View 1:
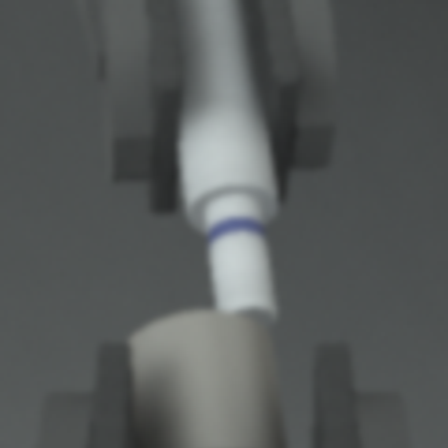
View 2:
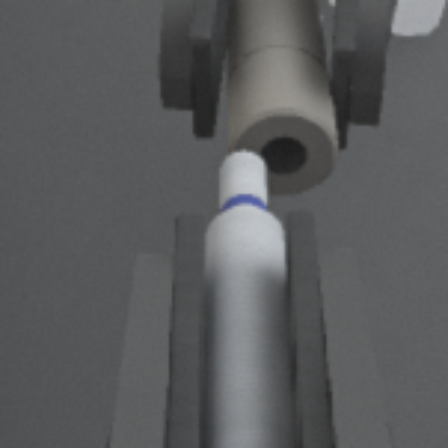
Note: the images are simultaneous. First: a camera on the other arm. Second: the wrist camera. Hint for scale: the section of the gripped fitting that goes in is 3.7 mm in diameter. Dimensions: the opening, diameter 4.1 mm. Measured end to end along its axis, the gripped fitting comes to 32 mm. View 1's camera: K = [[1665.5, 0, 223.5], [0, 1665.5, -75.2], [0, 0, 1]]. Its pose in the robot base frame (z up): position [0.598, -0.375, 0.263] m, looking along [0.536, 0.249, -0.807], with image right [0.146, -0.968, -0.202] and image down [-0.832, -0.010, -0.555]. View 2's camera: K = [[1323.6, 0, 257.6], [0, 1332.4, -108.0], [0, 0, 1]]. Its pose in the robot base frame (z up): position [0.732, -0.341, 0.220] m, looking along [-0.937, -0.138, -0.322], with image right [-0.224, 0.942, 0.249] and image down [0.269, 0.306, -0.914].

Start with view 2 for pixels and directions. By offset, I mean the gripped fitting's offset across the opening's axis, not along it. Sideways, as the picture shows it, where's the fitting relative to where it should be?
Too far left
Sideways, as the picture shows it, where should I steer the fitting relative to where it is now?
Further right
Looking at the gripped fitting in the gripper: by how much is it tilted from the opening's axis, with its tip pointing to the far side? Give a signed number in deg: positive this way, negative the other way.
0.0
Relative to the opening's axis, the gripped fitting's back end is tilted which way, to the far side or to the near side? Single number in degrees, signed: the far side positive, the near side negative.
0.0
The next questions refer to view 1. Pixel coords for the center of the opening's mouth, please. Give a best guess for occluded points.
(196, 345)
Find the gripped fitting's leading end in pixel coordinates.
(248, 321)
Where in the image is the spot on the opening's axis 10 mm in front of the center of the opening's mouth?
(180, 211)
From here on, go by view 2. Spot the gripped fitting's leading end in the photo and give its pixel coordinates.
(243, 168)
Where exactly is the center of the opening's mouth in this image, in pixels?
(283, 155)
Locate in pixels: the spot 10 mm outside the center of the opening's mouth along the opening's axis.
(289, 237)
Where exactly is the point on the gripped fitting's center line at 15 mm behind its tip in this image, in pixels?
(246, 300)
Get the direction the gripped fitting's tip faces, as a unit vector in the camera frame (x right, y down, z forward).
[-0.03, -0.46, 0.89]
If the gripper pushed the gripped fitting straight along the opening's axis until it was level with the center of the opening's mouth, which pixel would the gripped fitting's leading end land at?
(243, 157)
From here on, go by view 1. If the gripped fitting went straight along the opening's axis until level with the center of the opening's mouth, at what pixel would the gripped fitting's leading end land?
(251, 341)
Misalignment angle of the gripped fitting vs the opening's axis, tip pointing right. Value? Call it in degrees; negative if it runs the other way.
-0.2
